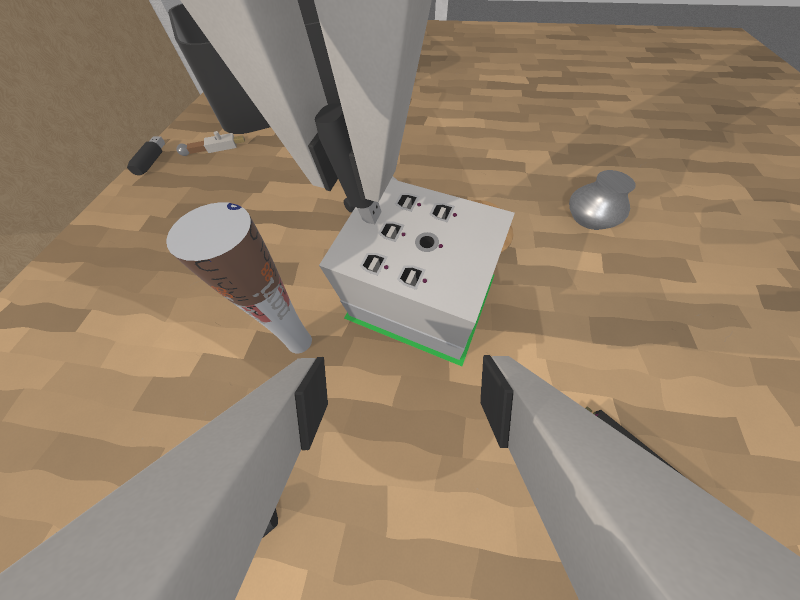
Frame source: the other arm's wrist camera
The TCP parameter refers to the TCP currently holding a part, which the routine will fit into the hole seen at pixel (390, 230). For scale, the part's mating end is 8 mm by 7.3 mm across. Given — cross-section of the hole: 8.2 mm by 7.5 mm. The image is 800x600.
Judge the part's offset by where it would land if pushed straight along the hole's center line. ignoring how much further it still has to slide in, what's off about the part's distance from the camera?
it's too far
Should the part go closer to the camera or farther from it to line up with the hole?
Closer
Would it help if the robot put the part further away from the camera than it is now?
No
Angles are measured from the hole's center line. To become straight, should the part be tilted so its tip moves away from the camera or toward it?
It should be tilted so its tip moves away from the camera.
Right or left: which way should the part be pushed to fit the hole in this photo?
It should be pushed to the right.
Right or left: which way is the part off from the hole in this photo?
It's off to the left.
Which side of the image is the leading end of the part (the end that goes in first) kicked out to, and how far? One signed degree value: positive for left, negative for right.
-6°
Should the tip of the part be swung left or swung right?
It should be swung left.
